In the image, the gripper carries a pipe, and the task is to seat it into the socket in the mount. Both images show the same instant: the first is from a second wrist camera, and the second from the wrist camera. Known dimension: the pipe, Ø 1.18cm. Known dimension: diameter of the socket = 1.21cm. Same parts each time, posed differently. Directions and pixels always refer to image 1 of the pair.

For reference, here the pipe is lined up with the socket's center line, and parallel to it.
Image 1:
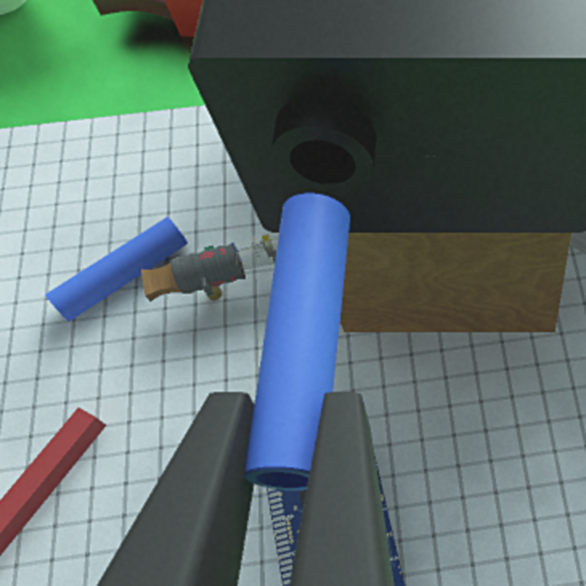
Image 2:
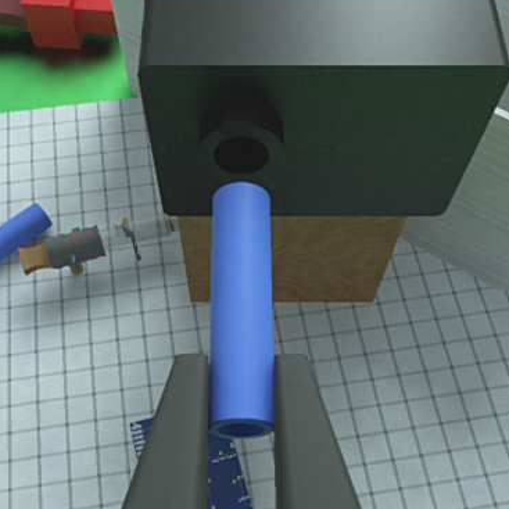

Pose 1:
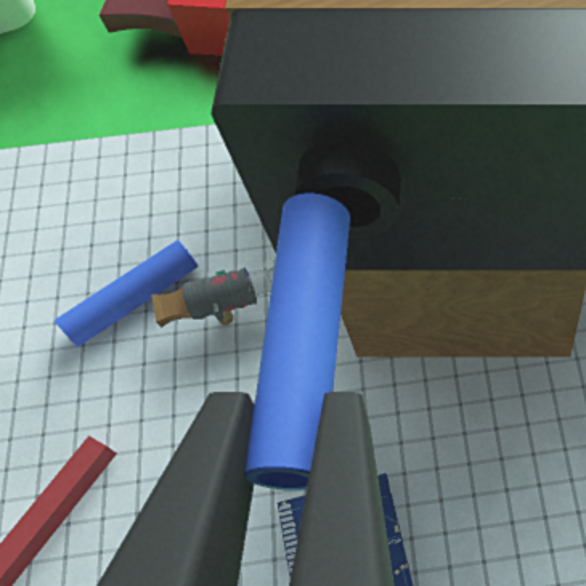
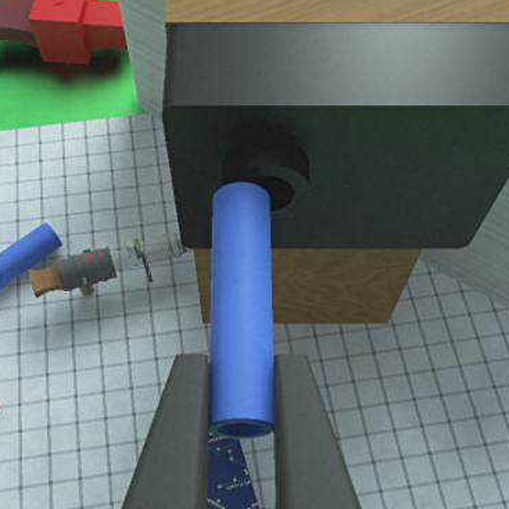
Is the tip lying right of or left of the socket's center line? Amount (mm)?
left, 5.2 mm
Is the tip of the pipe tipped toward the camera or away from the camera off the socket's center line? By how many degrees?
0°
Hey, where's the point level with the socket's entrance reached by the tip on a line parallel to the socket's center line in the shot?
(317, 204)

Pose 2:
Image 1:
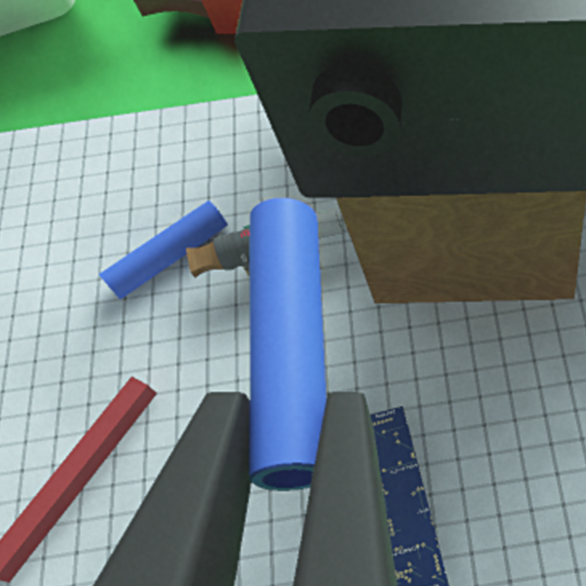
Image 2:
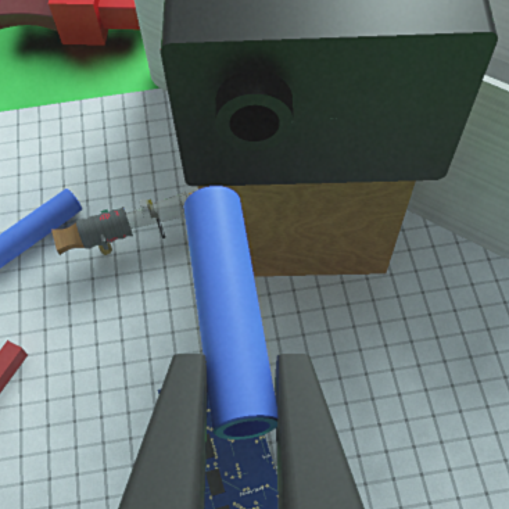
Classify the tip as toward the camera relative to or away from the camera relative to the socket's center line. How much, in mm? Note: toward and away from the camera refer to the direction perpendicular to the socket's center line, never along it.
toward, 4.7 mm
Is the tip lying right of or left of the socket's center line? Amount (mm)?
left, 11.0 mm
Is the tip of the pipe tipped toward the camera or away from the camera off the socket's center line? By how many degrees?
away, 4°
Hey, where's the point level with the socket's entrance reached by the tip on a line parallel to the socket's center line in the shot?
(301, 97)

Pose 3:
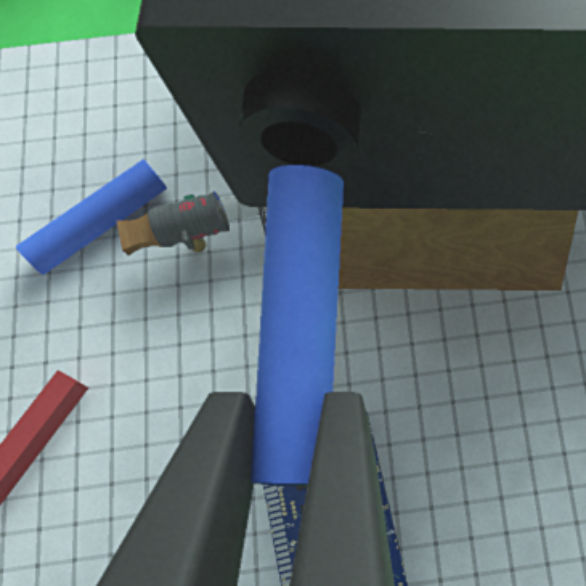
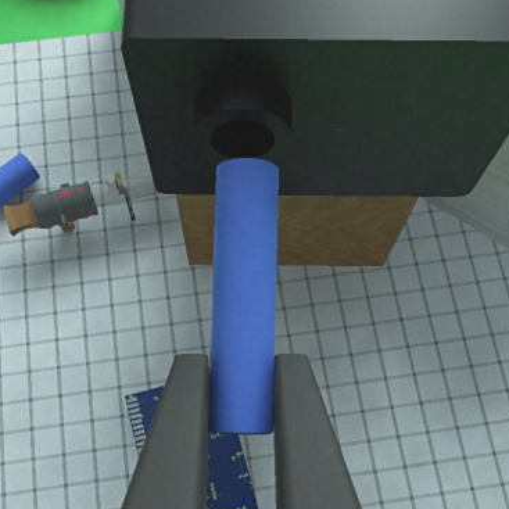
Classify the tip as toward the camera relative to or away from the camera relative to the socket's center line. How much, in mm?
away, 2.2 mm
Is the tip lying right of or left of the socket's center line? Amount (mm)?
right, 1.7 mm
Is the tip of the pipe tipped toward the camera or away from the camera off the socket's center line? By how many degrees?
toward, 12°
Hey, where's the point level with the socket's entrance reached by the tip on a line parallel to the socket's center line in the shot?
(309, 154)

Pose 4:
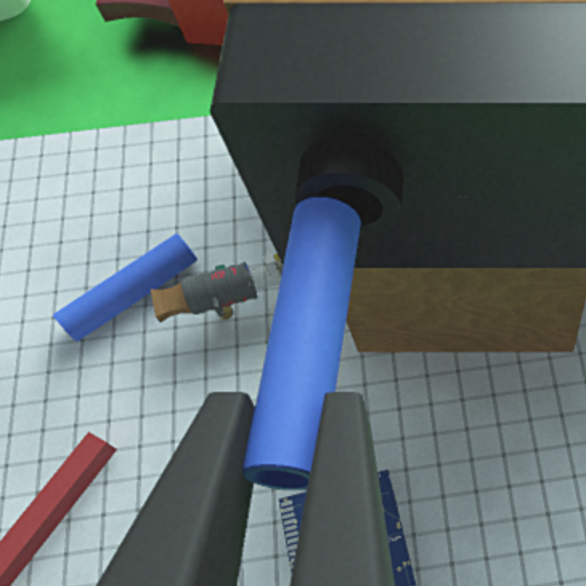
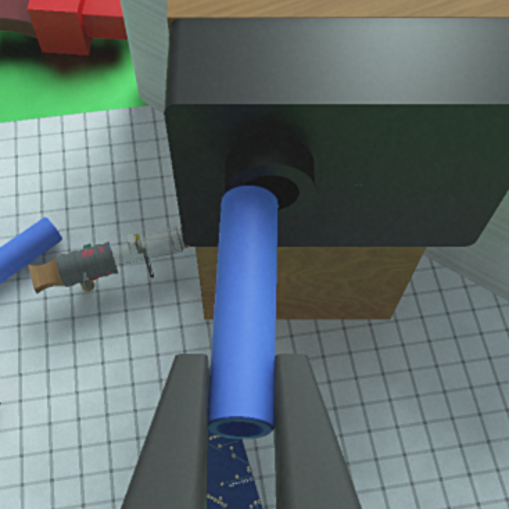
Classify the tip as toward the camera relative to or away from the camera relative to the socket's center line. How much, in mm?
away, 3.3 mm
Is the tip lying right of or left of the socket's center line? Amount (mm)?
left, 3.5 mm
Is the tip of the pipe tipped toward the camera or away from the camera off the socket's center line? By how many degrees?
away, 2°
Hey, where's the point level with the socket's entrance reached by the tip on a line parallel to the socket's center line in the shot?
(328, 214)

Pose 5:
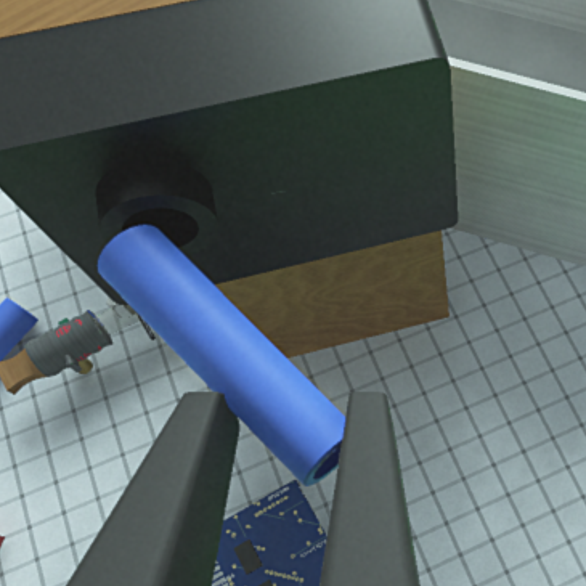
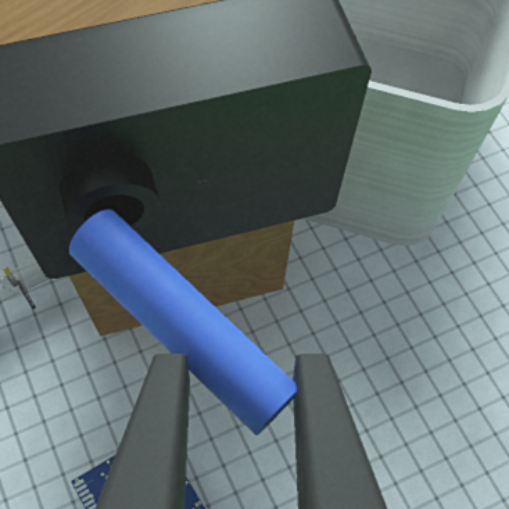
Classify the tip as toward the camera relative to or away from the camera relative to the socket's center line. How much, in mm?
toward, 0.1 mm
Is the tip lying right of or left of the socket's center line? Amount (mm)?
left, 5.1 mm
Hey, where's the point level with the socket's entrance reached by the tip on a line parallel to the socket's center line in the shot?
(128, 230)
